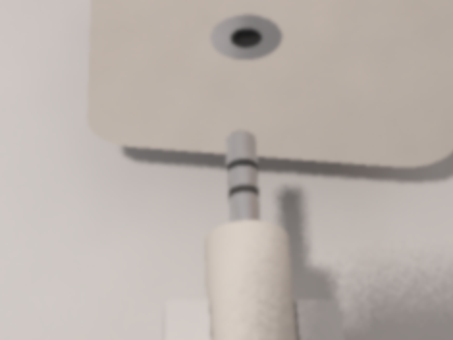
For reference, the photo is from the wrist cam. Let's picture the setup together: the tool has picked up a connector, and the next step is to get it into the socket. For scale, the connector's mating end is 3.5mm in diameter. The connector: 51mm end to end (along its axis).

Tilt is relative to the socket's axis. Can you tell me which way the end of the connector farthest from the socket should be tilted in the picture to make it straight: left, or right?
Left
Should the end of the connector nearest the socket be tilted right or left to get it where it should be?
right
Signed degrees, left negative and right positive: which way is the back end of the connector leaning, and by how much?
+3°
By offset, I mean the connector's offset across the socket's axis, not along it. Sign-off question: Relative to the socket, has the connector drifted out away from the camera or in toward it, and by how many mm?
Out away from the camera, 2.9 mm
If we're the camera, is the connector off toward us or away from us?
away from us
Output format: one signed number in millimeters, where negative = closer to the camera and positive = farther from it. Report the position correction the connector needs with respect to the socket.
-2.9
